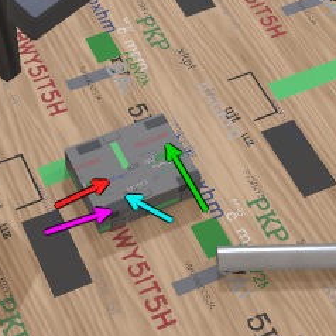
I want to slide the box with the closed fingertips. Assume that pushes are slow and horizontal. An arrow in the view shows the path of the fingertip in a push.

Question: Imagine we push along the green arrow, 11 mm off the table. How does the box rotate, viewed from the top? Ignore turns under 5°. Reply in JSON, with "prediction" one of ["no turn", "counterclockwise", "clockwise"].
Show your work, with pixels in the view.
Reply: The push goes from [205, 209] to [168, 146].
In the view, it goes mostly up.
The center of mass is at [132, 171].
The push's line passes right of the center of mass.
Pushing up, right of the center of mass, turns it counterclockwise.
Answer: {"prediction": "counterclockwise"}
